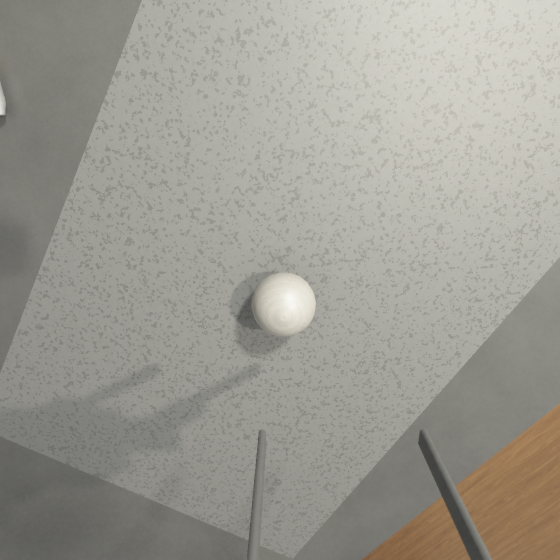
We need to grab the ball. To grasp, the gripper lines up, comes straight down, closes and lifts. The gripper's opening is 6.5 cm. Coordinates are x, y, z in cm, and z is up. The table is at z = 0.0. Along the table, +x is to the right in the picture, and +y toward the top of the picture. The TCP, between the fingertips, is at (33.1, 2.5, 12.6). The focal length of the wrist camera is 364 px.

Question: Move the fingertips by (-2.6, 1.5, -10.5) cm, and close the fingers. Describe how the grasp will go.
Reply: It's held firmly, and lifts cleanly.

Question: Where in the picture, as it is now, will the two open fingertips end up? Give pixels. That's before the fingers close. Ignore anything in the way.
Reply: (235, 306) and (330, 305)

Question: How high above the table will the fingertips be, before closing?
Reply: 2.1 cm
